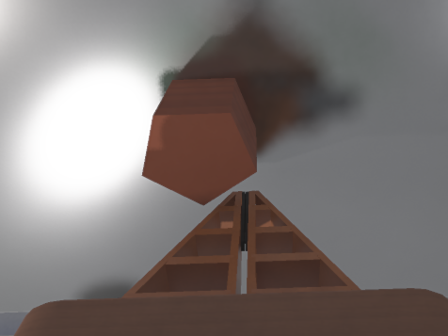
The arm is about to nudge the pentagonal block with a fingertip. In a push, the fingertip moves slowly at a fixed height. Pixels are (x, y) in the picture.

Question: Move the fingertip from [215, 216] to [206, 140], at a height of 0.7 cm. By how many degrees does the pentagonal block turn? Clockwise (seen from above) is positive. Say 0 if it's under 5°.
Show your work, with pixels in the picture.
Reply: In the picture, it goes mostly up.
The center of mass is at [203, 135]. Projected to the push's height, it's at [205, 126].
The push's line passes through the center of mass.
Pushing up, through the center of mass, slides it with almost no turn.
Answer: 0
